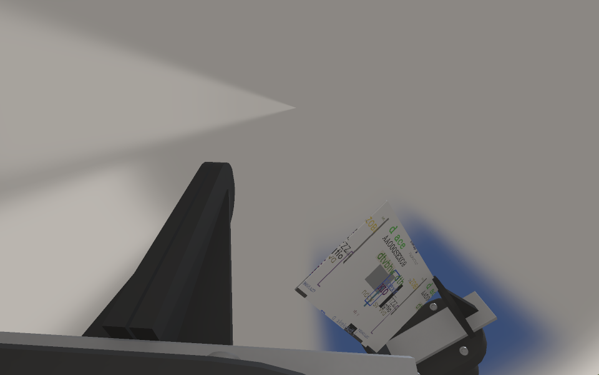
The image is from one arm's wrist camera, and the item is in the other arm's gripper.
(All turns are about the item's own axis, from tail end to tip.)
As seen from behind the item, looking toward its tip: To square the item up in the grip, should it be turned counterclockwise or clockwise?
Counterclockwise

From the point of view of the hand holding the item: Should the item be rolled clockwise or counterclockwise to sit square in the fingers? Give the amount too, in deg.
Counterclockwise, 15°

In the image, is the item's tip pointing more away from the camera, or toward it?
Toward

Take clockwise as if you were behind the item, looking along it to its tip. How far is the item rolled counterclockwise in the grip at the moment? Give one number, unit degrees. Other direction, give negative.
-15

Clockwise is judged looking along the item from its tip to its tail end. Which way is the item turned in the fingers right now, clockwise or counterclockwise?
Counterclockwise
